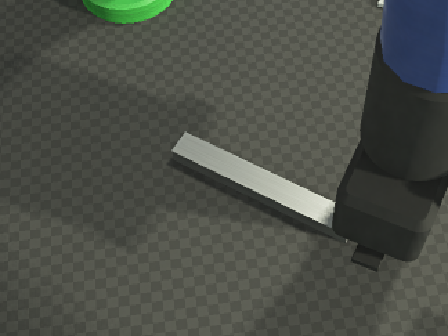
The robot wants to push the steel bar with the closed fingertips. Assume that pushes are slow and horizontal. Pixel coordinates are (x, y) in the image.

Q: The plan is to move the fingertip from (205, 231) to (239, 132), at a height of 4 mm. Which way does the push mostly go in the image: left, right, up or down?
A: up

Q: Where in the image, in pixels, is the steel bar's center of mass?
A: (263, 186)

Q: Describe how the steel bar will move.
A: It slides, and turns clockwise by about 35° (seen from above).
